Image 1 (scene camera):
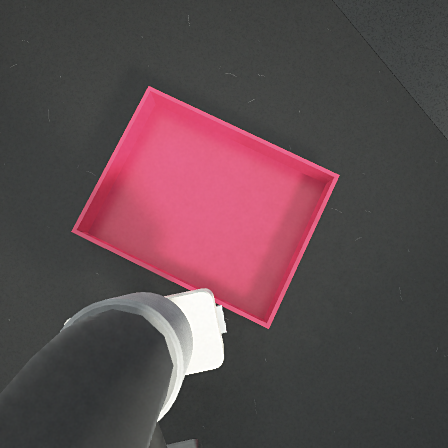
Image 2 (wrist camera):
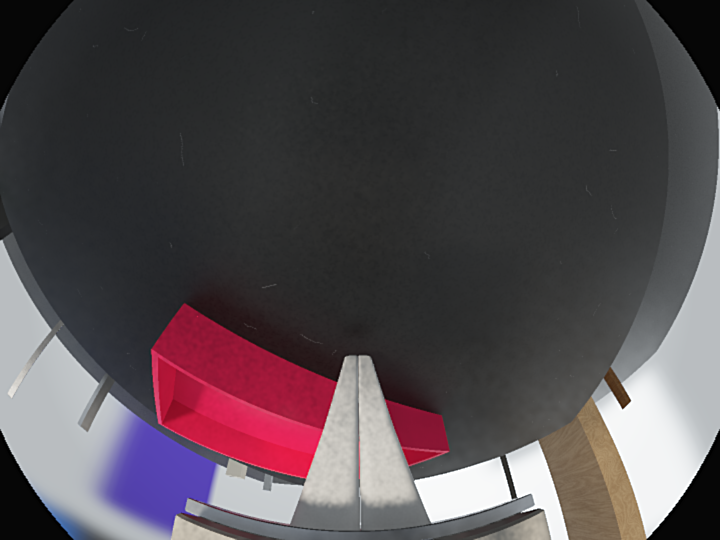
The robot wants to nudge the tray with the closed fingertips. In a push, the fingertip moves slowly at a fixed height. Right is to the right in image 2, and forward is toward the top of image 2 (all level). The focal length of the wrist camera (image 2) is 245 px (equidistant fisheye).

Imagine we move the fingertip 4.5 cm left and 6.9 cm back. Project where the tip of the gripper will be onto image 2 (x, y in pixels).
[297, 411]

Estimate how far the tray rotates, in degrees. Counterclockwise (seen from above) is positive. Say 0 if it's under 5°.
0

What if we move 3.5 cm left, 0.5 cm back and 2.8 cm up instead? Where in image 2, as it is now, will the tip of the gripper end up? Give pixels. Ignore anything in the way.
[282, 407]

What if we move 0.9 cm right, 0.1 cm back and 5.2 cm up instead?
[382, 455]
